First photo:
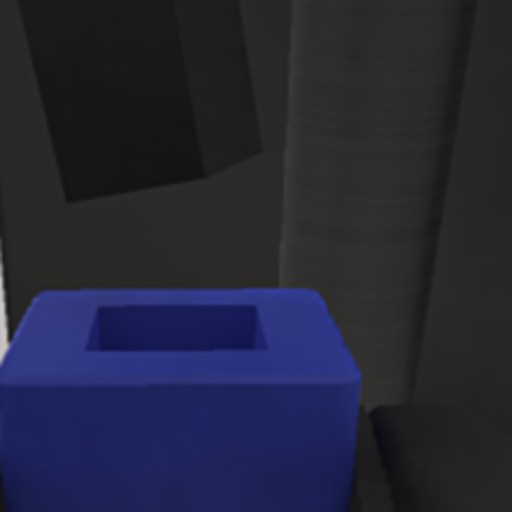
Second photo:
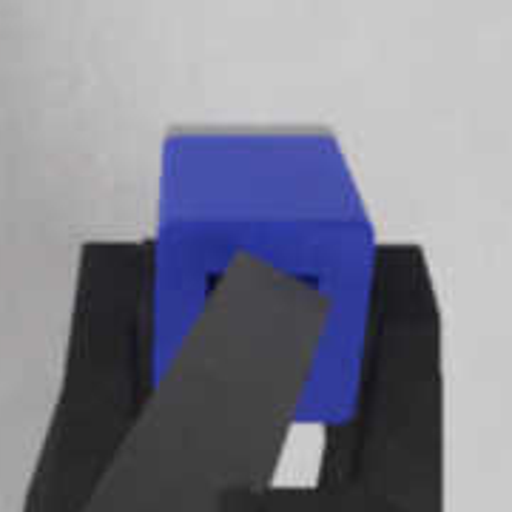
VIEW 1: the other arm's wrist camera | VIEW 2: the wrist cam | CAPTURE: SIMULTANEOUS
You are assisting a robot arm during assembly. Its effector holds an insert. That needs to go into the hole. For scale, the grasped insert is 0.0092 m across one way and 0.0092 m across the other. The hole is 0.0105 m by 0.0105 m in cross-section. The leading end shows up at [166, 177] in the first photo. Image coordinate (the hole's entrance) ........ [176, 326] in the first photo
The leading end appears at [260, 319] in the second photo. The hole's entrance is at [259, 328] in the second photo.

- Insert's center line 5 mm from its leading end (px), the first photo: [149, 88]
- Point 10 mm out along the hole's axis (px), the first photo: [176, 151]
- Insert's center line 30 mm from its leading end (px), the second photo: [195, 459]
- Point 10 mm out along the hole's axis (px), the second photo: [265, 370]
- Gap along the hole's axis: 8.1 mm
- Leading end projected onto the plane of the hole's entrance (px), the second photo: [256, 288]
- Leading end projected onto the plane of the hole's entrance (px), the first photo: [167, 310]
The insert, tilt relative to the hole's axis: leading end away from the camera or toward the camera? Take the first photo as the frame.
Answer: Toward
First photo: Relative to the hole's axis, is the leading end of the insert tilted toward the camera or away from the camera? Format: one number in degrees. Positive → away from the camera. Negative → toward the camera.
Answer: -2.4
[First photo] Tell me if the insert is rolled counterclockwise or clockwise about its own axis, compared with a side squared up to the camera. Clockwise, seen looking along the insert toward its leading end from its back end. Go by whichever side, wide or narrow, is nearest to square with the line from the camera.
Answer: Clockwise
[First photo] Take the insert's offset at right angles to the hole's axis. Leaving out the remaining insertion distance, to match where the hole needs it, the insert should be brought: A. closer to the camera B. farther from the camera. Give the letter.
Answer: A
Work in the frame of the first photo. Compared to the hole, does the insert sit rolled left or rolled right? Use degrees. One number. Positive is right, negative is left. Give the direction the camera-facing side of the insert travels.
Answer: -24.5
